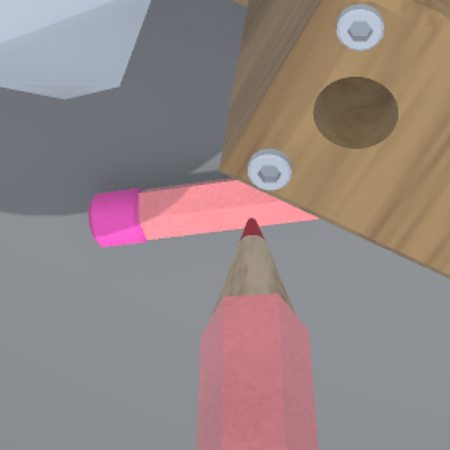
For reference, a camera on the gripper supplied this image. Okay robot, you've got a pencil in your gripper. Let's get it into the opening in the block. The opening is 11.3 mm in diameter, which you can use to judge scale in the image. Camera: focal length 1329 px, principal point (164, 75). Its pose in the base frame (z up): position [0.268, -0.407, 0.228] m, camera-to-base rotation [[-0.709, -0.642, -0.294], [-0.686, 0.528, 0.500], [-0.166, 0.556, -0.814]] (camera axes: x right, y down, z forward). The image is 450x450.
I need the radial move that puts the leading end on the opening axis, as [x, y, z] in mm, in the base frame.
[-10.3, -6.2, -0.2]
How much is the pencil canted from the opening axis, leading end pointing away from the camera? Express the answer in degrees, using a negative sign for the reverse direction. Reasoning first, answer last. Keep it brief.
Leading end at (251, 222)
30 mm back along its center line: (255, 396)
If it were straight, that would be at (227, 409)
The difference has a component of 14.1 px toward the camera
At about 7.85 px/mm, that's 14.1 / 7.85 = 1.8 mm
Its rear end leans asin(1.8 / 30) = 3° that way, so its leading end points away from the camera
Final answer: 3
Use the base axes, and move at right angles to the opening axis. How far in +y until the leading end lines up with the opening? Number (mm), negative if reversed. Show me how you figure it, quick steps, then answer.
Move right ≈ 11.7 mm, along [-0.72, -0.70, -0.03]
Move away from the camera ≈ 2.8 mm, along [-0.70, 0.71, 0.07]
y: 11.7 × -0.7 + 2.8 × 0.71 = -6.2 mm
Final answer: -6.2
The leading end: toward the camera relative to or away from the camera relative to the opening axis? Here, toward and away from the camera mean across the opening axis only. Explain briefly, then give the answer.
Leading end at (251, 222), opening at (355, 113)
Gap along the axis ≈ 30.0 mm
Pushed straight in, it lands at (269, 89)
Its miss has a component of 17.7 px toward the camera
Scale that way ≈ 6.41 px/mm
Offset = 17.7 / 6.41 = 2.8 mm
Final answer: Toward
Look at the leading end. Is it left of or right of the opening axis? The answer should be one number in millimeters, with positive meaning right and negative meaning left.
-11.7
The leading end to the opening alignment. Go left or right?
Right
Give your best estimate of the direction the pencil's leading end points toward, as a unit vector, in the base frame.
[-0.01, 0.18, -0.98]
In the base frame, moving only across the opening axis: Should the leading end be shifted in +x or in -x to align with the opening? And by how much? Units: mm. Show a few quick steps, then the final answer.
Move right ≈ 11.7 mm, along [-0.72, -0.70, -0.03]
Move away from the camera ≈ 2.8 mm, along [-0.70, 0.71, 0.07]
x: 11.7 × -0.72 + 2.8 × -0.7 = -10.4 mm
Final answer: -x, 10.4 mm
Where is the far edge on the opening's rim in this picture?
(352, 148)
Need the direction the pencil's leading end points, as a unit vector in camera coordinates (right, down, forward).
[0.05, -0.45, 0.89]
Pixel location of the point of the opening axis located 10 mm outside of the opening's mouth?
(354, 154)
